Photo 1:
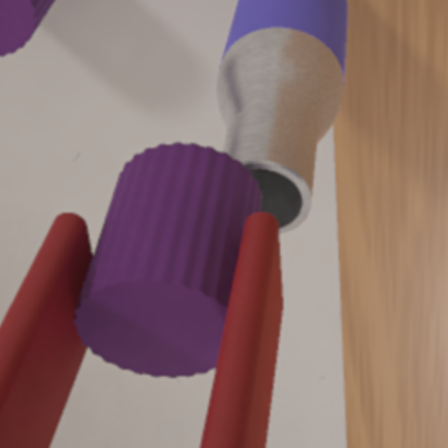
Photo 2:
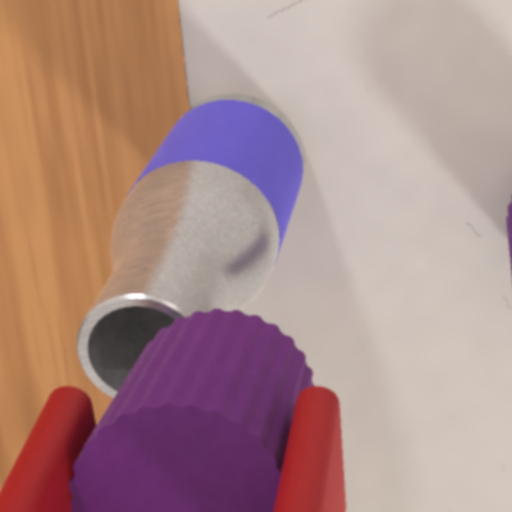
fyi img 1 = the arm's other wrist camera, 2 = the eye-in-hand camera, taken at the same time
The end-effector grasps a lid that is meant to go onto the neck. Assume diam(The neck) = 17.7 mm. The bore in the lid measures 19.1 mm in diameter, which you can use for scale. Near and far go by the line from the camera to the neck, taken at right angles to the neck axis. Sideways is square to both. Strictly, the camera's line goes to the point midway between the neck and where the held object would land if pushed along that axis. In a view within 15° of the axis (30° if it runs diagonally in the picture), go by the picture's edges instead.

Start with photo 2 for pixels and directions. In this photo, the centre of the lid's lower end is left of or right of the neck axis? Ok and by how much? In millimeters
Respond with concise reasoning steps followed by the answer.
Leading end at (225, 393), neck at (141, 353)
Gap along the axis ≈ 3.2 mm
Pushed straight on, it lands at (229, 380)
Its miss has a component of 92.1 px right
Scale that way ≈ 7.45 px/mm
Offset = 92.1 / 7.45 = 12.4 mm
Answer: Right, 12.4 mm
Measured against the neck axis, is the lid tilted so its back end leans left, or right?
Left
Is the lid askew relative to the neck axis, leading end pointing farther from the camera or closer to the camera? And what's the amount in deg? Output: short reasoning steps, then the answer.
If it were straight, the lid would be seen about 34° from end-on
It's seen about 28° from end-on
Its back end leans 34 - 28 = 6° closer to the camera, so its leading end points farther from the camera
Answer: Farther, 6°
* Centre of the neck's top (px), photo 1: (261, 200)
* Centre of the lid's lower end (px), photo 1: (190, 193)
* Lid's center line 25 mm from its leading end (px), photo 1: (161, 317)
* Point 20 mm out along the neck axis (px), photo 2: (99, 439)
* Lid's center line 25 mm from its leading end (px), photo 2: (184, 491)
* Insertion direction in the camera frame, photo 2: [0.00, -0.39, 0.92]
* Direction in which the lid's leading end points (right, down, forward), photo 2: [-0.01, -0.28, 0.96]
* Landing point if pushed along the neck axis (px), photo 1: (193, 181)
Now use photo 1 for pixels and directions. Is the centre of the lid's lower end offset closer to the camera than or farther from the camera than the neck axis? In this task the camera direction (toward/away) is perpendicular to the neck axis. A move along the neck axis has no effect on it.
Closer
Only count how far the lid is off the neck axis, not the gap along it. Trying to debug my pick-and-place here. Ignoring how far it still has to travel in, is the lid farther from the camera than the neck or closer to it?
Closer
